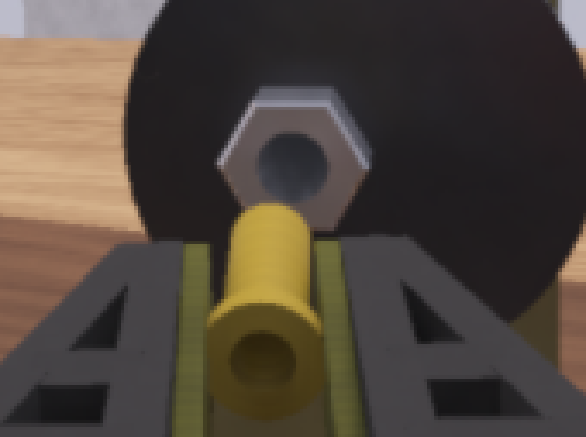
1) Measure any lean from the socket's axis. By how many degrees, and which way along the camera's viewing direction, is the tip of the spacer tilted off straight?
3° toward the camera

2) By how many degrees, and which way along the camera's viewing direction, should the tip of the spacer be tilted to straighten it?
3° away from the camera

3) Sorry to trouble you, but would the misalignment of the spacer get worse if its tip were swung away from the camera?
No

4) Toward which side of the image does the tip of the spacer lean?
Left

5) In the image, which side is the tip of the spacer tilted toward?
Left

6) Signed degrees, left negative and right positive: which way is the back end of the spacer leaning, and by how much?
+5°

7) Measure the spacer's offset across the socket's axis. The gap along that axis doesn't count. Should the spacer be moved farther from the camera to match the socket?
No

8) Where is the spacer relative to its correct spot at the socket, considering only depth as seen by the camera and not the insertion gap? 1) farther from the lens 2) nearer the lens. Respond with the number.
1
